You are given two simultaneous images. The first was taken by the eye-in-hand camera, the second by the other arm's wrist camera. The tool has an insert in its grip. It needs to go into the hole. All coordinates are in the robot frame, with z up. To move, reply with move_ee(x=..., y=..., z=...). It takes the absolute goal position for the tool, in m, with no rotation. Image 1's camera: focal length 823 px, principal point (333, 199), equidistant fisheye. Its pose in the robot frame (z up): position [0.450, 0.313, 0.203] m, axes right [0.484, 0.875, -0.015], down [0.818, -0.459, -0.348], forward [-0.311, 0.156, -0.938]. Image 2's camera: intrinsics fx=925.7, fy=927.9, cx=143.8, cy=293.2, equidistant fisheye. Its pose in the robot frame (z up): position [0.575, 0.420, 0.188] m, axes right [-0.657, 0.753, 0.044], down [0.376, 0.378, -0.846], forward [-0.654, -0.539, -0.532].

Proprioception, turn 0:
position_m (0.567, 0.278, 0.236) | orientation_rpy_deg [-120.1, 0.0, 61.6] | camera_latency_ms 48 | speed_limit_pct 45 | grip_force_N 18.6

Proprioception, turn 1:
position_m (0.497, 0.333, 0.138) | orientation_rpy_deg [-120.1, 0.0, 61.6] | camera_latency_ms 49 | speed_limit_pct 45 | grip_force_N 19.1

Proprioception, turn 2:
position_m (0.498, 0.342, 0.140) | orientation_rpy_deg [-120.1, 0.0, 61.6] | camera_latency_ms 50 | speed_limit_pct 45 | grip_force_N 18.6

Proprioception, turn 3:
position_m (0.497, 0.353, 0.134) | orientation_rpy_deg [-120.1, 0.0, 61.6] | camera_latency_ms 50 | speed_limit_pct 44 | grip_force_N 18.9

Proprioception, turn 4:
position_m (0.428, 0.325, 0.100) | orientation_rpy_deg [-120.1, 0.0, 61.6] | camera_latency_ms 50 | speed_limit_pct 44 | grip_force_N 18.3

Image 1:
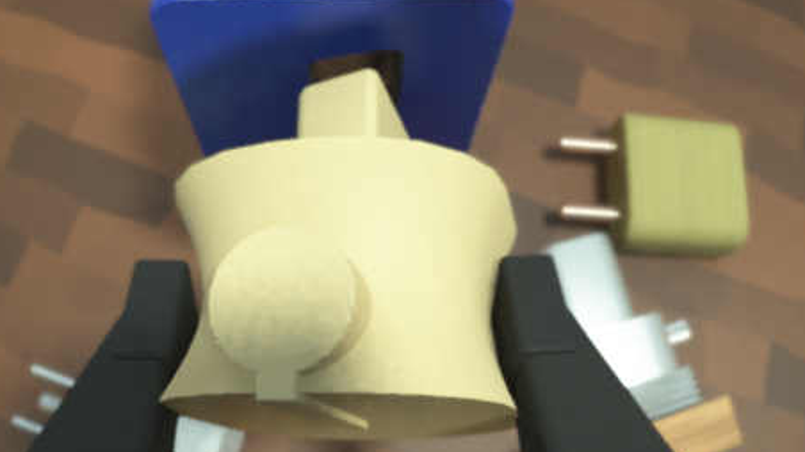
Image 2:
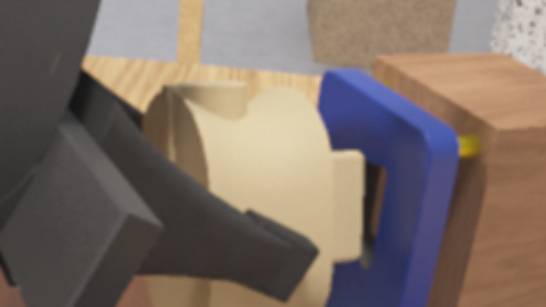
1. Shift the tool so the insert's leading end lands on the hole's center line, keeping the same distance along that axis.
move_ee(x=0.428, y=0.325, z=0.098)

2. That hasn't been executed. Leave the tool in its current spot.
move_ee(x=0.428, y=0.325, z=0.100)

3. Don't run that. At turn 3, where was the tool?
(0.497, 0.353, 0.134)
